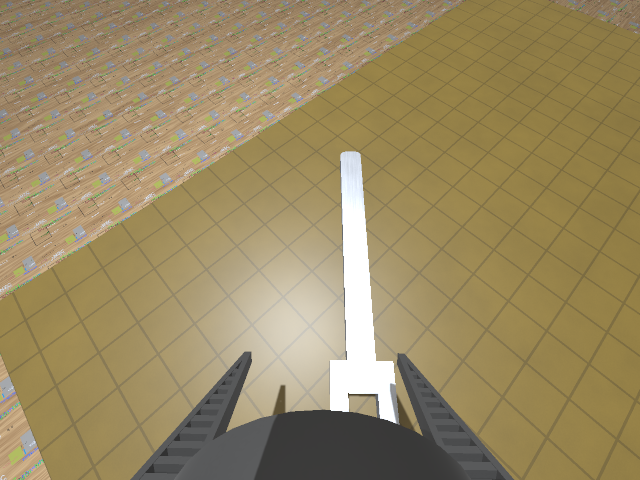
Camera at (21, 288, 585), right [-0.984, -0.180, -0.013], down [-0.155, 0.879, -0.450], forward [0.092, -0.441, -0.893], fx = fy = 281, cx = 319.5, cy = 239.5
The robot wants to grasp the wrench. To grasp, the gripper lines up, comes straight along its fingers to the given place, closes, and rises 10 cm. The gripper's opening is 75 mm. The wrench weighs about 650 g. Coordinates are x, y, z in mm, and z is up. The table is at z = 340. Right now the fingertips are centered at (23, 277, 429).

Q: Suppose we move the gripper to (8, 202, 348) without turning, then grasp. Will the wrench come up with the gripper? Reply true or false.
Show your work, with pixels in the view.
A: Open fingertips: (313, 276) and (398, 277)
Their height above the table: 8 mm
Way in: clear.
The fingers overlap it by 9 mm from their tips.
Width at the pads: 21 mm
Once gripped, the pads press on it head-on.
Weight: about 650 g
Center of mass: (356, 277)
The pads can hold that.
Answer: true

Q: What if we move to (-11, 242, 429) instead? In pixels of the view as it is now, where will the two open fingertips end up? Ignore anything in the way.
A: (327, 301) and (462, 302)

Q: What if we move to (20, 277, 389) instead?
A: (269, 362) and (387, 364)

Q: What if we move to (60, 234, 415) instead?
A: (219, 274) and (336, 275)
